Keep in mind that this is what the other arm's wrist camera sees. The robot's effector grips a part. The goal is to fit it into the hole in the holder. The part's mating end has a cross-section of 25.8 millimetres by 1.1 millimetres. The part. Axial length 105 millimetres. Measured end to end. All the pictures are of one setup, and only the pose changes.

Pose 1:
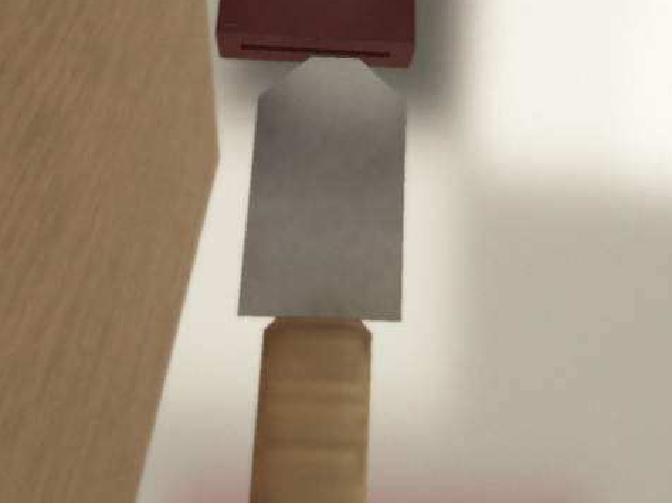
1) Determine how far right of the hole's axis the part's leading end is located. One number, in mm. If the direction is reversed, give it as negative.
3.5
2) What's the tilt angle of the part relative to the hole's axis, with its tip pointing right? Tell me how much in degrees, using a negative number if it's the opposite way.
1
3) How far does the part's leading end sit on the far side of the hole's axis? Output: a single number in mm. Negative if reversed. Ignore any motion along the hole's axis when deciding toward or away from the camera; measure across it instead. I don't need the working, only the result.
-1.1
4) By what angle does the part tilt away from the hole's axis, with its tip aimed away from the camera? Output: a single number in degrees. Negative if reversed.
-4
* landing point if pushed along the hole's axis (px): (335, 49)

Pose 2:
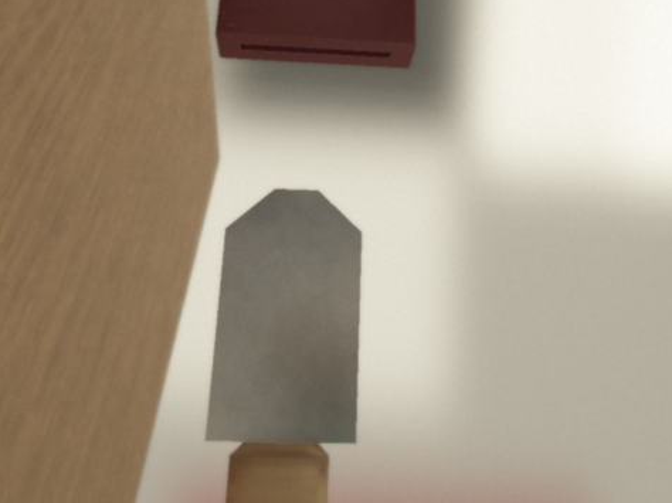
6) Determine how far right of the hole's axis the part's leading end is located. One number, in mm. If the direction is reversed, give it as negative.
-2.1
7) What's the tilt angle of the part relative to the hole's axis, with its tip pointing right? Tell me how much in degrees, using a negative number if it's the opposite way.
0
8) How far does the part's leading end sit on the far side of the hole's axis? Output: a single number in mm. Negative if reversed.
21.5
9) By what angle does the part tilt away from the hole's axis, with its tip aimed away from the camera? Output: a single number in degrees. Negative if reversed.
-3
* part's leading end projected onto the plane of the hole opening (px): (302, 97)

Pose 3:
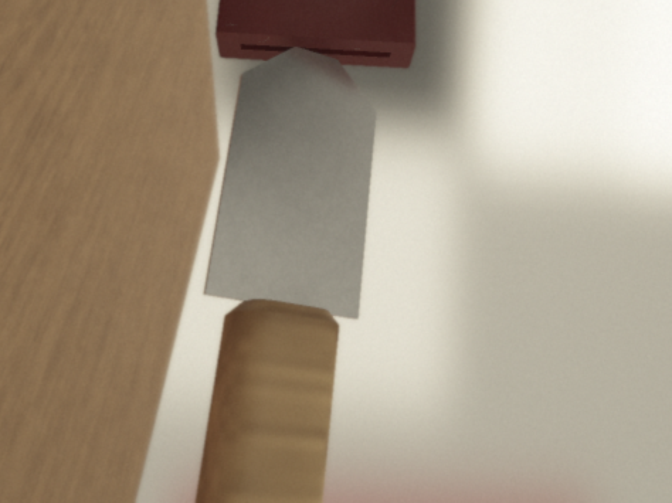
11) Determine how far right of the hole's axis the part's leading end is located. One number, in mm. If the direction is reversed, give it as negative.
0.0
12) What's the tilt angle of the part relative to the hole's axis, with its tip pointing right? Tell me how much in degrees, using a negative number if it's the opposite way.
4
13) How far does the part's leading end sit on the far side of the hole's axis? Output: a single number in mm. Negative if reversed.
0.3
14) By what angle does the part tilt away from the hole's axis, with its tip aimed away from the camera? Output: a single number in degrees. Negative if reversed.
0
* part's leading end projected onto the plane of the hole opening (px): (316, 51)

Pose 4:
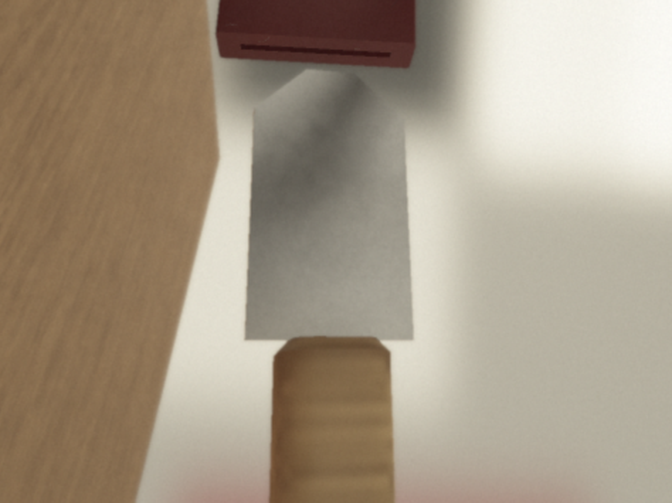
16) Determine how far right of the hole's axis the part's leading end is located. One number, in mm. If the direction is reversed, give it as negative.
2.7
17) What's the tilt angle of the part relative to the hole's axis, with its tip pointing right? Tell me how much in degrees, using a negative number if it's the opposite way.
-3
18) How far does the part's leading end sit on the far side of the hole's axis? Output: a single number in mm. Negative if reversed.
-3.0
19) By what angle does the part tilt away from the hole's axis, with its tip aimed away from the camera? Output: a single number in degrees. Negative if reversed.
0
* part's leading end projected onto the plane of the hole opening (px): (331, 44)
